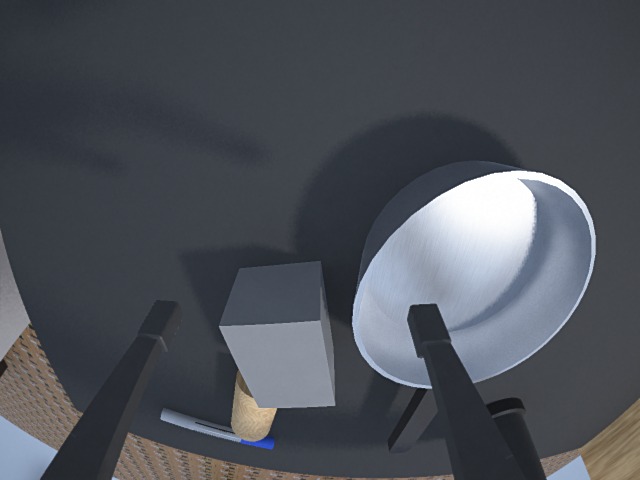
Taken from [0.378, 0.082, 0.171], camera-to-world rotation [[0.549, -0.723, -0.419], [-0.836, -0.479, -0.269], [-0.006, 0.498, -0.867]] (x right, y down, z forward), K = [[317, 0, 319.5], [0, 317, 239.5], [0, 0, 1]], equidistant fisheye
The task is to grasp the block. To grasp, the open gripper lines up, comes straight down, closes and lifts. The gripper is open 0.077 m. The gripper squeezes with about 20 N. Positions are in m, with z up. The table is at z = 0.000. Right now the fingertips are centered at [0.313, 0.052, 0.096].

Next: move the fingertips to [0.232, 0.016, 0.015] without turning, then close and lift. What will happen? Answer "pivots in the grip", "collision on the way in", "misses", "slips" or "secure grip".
secure grip

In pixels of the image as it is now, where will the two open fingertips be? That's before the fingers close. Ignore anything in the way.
[233, 324] and [341, 326]

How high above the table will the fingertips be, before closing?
0.015 m
